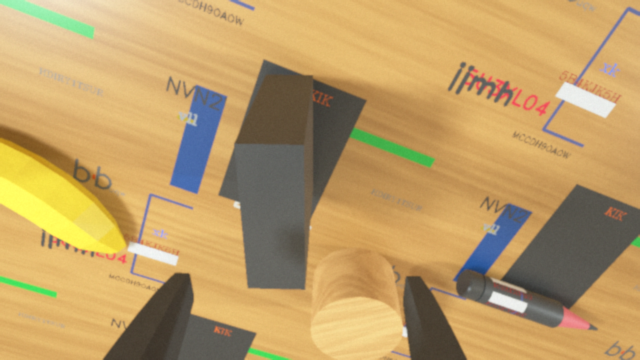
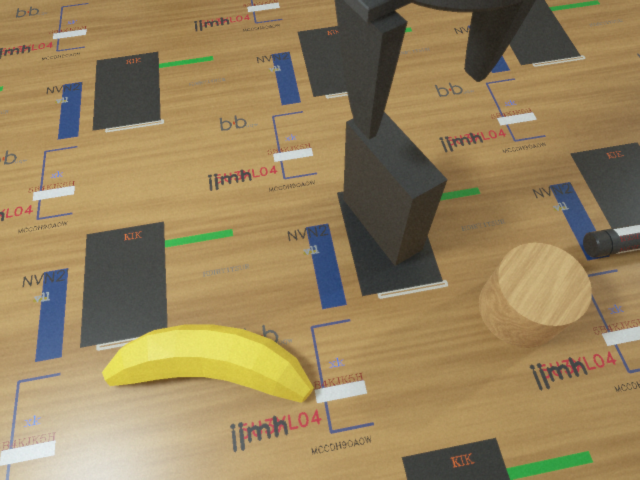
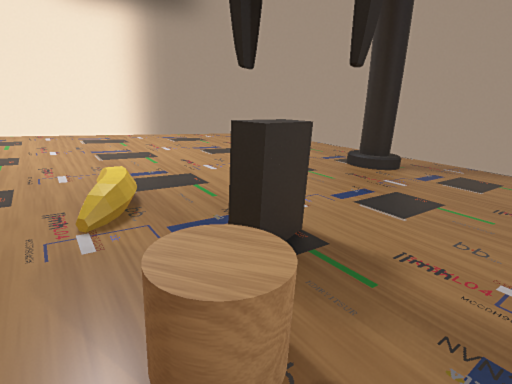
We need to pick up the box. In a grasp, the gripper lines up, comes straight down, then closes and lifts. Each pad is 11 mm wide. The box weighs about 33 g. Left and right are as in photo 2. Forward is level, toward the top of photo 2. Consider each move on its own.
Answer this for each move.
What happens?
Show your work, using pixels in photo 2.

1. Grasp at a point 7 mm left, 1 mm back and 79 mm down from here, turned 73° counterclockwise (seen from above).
Open fingertips: [375, 152] and [409, 232]
Their height above the table: 36 mm
Way in: a finger hits the box at [429, 189].
Answer: A finger hits the box on the way in.

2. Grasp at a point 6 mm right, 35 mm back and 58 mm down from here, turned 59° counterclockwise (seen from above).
Open fingertips: [414, 172] and [429, 270]
Their height above the table: 57 mm
Way in: a finger hits the box at [415, 145].
Answer: A finger hits the box on the way in.
